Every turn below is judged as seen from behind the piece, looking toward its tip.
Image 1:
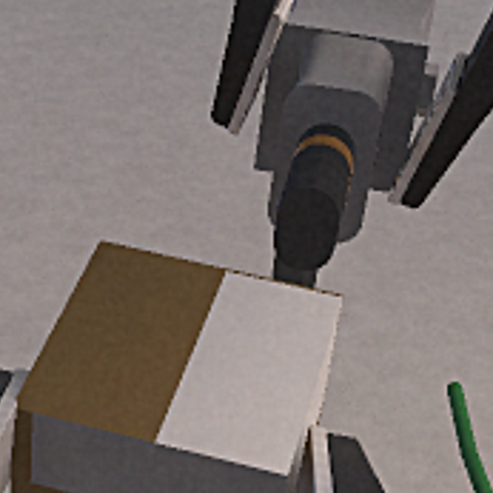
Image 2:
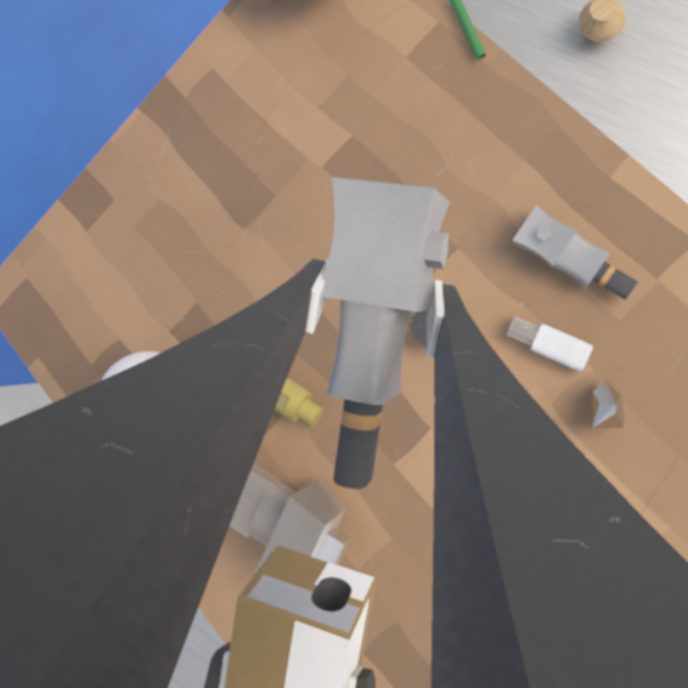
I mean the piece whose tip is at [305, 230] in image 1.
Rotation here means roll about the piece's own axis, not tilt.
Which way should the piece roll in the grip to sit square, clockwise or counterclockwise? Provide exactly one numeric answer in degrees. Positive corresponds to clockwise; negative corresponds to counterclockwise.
-13.6
